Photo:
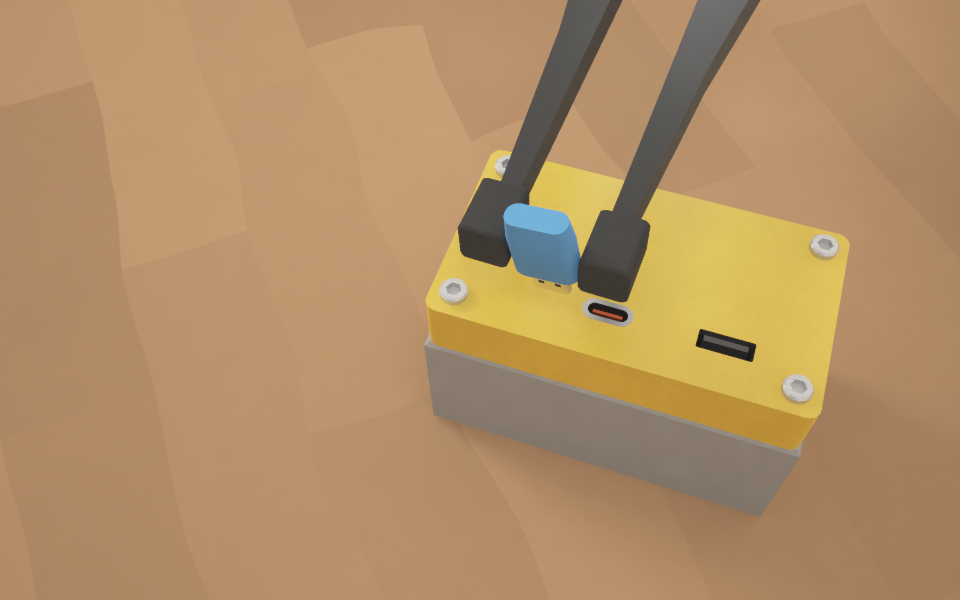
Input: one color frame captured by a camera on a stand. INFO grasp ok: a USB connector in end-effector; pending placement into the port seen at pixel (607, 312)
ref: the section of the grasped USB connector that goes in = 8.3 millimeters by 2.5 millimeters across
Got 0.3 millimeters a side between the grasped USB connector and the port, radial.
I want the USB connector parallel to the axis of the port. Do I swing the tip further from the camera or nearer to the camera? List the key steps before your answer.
Tip at (553, 286)
20 mm back along its center line: (540, 234)
If it were straight, that would be at (558, 228)
The difference has a component of 6.7 px nearer to the camera
At about 4.14 px/mm, that's 6.7 / 4.14 = 1.6 mm
Its top leans asin(1.6 / 20) = 5° that way, so its tip points further from the camera
Answer: Nearer
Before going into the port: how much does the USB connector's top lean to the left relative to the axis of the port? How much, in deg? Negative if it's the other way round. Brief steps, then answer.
Tip at (553, 286)
20 mm back along its center line: (540, 234)
If it were straight, that would be at (558, 228)
The difference has a component of 17.2 px to the left
At about 5.18 px/mm, that's 17.2 / 5.18 = 3.3 mm
Its top leans asin(3.3 / 20) = 9° that way, so its tip points to the right
Answer: 9
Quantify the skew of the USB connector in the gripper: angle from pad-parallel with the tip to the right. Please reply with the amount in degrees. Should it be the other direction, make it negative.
6
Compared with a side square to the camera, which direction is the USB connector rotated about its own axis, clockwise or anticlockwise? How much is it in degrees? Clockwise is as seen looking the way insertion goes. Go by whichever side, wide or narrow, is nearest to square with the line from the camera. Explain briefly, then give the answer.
Across its tip, its midline runs from (535, 282) to (571, 290)
Square to the camera, that would run from (534, 291) to (572, 281)
So it's rolled about 32° clockwise
Answer: 32 degrees clockwise
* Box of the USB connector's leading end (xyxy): [534, 278, 572, 294]
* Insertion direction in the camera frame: [0.02, 0.54, 0.84]
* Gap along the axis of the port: 8.5 mm
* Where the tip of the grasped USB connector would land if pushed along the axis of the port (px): (551, 308)
